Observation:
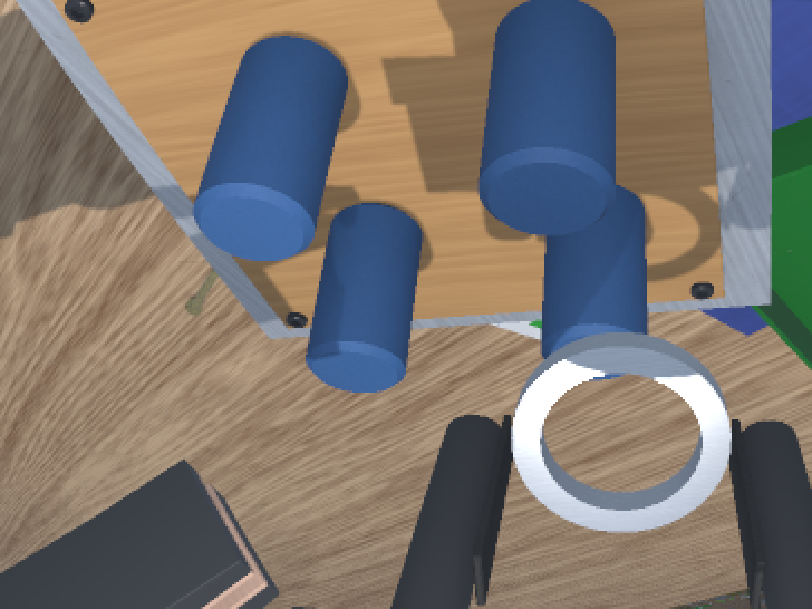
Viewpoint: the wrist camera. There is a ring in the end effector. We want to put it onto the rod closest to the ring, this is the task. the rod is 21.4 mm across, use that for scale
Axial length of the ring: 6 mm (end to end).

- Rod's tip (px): (594, 358)
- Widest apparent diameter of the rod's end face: 92 px
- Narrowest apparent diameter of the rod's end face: 44 px
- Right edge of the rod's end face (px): (640, 358)
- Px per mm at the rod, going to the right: 5.1
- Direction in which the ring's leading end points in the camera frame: [0.00, -0.41, 0.91]
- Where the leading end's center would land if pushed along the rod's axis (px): (621, 348)

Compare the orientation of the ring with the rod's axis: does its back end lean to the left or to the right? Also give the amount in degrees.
Left, 1 degree

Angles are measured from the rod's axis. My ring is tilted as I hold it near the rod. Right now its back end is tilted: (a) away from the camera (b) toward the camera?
b

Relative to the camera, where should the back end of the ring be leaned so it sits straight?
Away from the camera

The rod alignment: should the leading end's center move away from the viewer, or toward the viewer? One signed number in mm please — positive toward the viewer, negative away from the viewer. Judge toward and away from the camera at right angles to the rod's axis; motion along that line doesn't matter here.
-3.9

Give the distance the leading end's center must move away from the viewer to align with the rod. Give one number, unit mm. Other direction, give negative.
3.9
